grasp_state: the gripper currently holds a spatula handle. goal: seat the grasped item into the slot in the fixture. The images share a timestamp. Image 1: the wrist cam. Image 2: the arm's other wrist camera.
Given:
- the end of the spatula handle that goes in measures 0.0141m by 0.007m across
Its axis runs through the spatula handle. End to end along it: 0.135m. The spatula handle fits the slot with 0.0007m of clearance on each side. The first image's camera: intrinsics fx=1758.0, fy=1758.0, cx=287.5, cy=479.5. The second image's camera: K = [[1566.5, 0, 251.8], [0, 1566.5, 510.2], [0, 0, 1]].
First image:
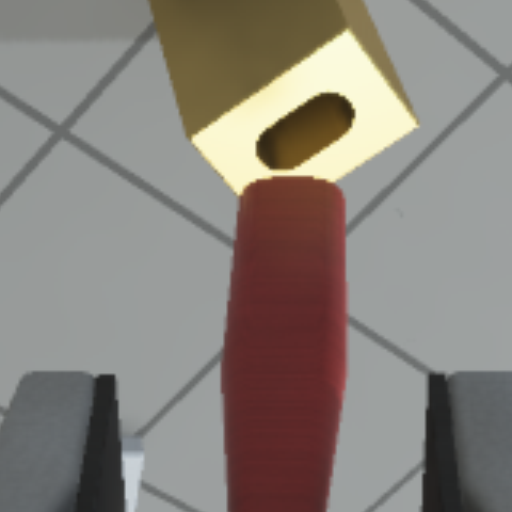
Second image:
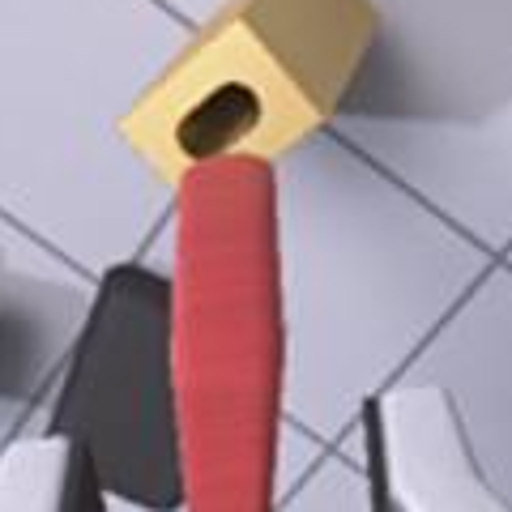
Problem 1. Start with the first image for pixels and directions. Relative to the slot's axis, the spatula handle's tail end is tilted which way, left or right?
Left

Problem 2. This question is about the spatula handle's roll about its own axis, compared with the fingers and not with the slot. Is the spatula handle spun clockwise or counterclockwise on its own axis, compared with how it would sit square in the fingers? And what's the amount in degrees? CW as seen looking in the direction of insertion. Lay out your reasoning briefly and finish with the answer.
Across its leading end, its midline runs from (260,190) to (324,190)
Square in the fingers, that would run from (260,190) to (324,190)
So it's rolled about 0°
So: 0°

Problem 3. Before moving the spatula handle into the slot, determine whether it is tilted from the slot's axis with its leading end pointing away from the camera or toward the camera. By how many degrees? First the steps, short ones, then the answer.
Leading end at (292,190)
50 mm back along its center line: (283,383)
If it were straight, that would be at (377,437)
The difference has a component of 71.0 px toward the camera
At about 6.6 px/mm, that's 71.0 / 6.6 = 10.8 mm
Its tail end leans asin(10.8 / 50) = 12° that way, so its leading end points away from the camera
So: 12° away

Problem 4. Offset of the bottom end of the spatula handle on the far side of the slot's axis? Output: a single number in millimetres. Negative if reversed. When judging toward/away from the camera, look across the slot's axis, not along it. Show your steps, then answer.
The first image: leading end at (292,190), slot at (305,132)
The second image: leading end at (226,167), slot at (218,122)
Let g be the gap along the axis, d the offset away from the first image's camera, and s the offset to the right in the first image
s ≈ -4.3 mm
In the first image it looks 6.5 mm out along the axis: 0.56 g + 0.83 d + 0.01 s = 6.5
In the second image it looks 4.3 mm out along the axis: 0.4 g - 0.45 d + 0.8 s = 4.3
Solving: g = 16.0 mm, d = -2.9 mm
So: -2.9

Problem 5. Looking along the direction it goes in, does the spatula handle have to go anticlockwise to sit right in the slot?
Yes

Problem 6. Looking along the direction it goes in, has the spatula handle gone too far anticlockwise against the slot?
No
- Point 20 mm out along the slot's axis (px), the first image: (334,212)
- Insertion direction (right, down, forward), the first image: [-0.19, -0.67, 0.71]
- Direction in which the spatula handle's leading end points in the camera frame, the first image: [0.02, -0.56, 0.83]
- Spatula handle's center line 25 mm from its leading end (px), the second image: (227,257)
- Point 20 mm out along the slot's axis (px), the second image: (185,168)
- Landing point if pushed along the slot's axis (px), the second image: (251,129)
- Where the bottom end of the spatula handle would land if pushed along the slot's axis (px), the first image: (270,126)

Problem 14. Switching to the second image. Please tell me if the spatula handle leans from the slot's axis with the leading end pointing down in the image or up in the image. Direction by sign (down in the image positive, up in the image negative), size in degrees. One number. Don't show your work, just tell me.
-7

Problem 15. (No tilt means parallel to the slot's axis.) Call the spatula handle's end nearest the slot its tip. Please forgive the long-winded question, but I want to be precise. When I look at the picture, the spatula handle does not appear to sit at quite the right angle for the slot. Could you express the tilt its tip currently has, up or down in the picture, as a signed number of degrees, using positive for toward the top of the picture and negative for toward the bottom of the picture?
+7°
